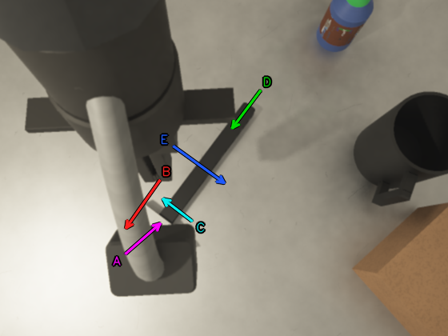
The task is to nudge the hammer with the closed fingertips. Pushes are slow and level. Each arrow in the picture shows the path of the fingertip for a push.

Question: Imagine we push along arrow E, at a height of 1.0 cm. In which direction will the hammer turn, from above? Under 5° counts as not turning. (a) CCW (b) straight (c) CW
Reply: c
